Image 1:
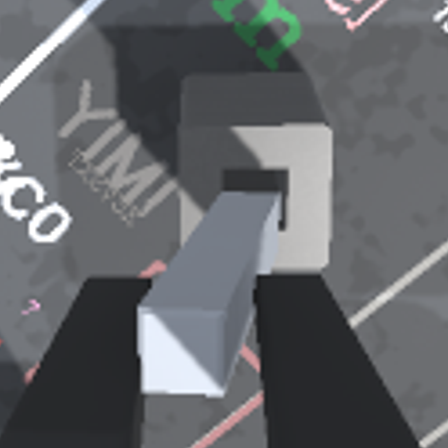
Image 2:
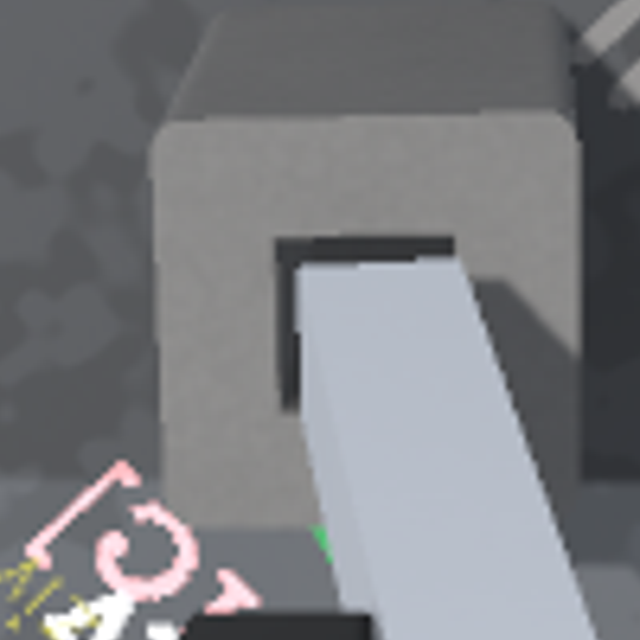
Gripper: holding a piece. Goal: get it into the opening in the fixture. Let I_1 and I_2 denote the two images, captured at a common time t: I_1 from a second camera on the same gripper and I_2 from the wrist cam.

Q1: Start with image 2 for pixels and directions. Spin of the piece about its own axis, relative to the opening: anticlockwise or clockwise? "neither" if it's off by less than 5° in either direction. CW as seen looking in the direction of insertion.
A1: neither
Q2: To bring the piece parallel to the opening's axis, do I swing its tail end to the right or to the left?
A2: Left
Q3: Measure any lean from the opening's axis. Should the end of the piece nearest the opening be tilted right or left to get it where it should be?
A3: right
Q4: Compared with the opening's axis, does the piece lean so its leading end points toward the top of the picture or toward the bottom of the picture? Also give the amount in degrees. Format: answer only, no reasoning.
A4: 7° up
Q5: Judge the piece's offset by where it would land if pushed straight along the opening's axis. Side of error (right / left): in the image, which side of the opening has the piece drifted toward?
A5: Right
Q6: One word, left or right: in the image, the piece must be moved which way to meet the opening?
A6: left
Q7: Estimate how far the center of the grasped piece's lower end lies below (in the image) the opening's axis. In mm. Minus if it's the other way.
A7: -1.0
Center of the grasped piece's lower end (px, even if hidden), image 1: (250, 220)
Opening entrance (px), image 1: (254, 199)
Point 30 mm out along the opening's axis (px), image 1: (265, 276)
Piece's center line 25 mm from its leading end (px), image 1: (229, 259)
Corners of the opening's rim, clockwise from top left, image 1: (223, 169), (287, 168), (286, 229), (223, 229)
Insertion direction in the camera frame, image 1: [0.09, -0.36, 0.93]
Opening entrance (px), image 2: (366, 325)
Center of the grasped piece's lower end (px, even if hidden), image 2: (378, 335)
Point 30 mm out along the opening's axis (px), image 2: (339, 498)
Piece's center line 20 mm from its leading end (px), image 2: (427, 506)
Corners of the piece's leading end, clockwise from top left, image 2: (307, 273), (448, 265), (448, 396), (310, 404)
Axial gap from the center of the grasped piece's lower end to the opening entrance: 6.1 mm
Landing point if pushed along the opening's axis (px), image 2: (383, 305)
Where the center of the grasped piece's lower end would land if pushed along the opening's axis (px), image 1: (248, 206)
